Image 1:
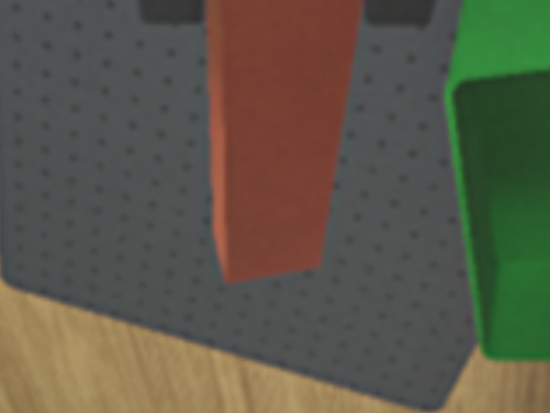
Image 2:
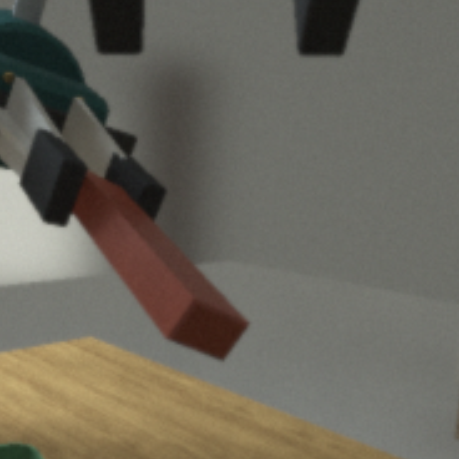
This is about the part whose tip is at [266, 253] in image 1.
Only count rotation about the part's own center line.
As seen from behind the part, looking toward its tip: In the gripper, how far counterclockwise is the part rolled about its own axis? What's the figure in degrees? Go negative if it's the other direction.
12
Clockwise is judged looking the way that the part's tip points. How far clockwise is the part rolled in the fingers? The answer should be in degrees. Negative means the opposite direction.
-12
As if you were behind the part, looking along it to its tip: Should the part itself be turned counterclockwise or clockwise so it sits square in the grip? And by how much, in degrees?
clockwise, 12°
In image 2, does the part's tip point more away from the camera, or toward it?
toward
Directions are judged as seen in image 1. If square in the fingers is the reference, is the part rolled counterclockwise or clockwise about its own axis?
counterclockwise
